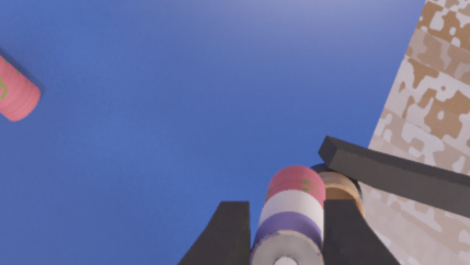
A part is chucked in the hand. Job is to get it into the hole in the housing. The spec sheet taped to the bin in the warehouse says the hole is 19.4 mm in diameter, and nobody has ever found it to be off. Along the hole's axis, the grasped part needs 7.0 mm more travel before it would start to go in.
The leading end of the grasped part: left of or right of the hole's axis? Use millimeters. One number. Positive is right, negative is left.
-12

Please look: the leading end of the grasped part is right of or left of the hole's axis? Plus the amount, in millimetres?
left, 12 mm

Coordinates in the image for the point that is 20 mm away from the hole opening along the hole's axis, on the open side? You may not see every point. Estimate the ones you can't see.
(335, 232)

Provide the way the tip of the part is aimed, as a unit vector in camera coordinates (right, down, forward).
[0.09, -0.24, 0.97]

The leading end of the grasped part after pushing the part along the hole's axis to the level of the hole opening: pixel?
(296, 188)

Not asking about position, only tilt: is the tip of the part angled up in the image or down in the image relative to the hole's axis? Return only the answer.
up

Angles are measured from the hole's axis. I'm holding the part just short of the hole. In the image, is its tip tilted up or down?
Up

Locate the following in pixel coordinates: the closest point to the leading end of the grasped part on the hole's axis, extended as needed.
(332, 221)

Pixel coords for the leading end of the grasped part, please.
(296, 192)

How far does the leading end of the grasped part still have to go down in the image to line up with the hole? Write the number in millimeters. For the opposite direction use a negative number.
9

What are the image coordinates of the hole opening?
(331, 216)

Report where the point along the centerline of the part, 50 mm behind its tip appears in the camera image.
(289, 245)

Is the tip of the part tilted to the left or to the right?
The tip is tilted to the right.

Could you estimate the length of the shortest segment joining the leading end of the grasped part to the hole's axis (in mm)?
15 mm
